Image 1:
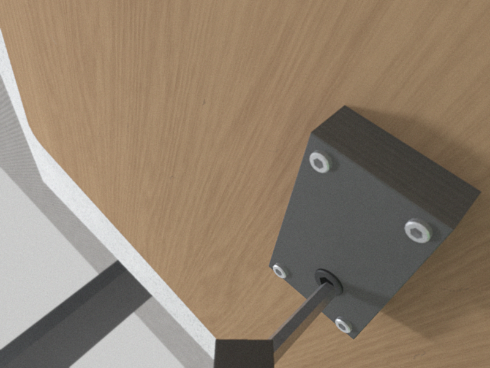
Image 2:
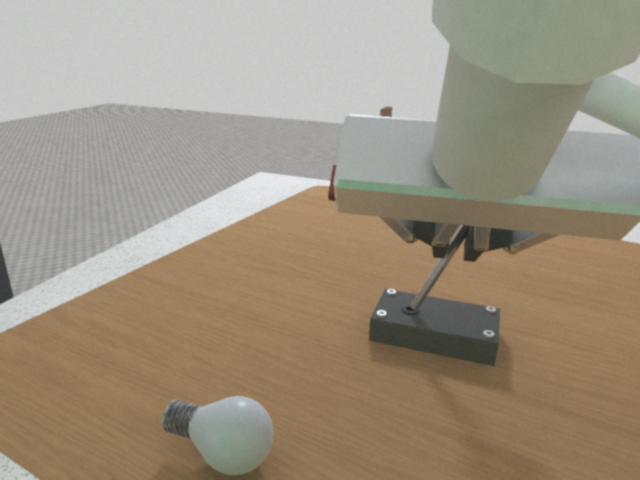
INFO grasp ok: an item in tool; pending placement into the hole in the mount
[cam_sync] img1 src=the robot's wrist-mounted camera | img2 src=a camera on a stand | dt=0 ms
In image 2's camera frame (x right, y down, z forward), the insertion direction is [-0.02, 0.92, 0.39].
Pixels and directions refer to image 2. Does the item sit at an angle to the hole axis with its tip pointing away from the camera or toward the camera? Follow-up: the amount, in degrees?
3° away
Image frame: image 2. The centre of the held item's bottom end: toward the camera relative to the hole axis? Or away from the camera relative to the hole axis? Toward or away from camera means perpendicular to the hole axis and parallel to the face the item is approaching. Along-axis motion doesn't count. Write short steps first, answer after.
Image 2: tip at (413, 307), hole at (410, 308)
Image 1: tip at (328, 289), hole at (327, 284)
Let g be the gap along the axis, d the offset away from image 2's camera, and s the offset to the right in image 2
s ≈ 1.7 mm
In image 2 it looks 1.0 mm out along the axis: 0.87 g + 0.5 d = 1.0
In image 1 it looks 1.5 mm across the axis (right is positive): -0.98 d - 0.21 s = 1.5
Solving: g = 2.2 mm, d = -1.9 mm
Answer: toward
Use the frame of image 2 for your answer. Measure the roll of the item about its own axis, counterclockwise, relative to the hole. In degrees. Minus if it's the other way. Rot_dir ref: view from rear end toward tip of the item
+9
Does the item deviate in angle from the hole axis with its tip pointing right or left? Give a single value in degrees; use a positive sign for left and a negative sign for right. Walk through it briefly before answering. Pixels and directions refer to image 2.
Tip at (413, 307)
50 mm back along its center line: (457, 240)
If it were straight, that would be at (421, 228)
The difference has a component of 36.9 px right
At about 1.88 px/mm, that's 36.9 / 1.88 = 19.6 mm
Its rear end leans asin(19.6 / 50) = 23° that way, so its tip points left
Answer: +23
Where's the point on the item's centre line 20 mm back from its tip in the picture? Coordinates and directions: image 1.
(297, 322)
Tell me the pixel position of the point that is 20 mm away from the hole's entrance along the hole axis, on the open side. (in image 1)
(287, 328)
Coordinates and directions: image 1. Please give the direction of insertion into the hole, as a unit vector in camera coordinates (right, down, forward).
[0.67, -0.54, 0.51]
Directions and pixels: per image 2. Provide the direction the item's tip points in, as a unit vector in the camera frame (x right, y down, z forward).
[-0.39, 0.79, 0.48]
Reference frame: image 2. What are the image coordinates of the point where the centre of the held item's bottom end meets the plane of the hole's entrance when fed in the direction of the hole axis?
(413, 310)
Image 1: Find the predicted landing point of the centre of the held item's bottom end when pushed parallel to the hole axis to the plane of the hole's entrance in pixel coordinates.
(332, 285)
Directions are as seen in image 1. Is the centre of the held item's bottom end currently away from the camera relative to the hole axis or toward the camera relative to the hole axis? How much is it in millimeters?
2.1 mm toward
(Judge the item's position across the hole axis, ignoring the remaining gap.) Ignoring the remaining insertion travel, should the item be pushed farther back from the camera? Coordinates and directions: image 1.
Yes.
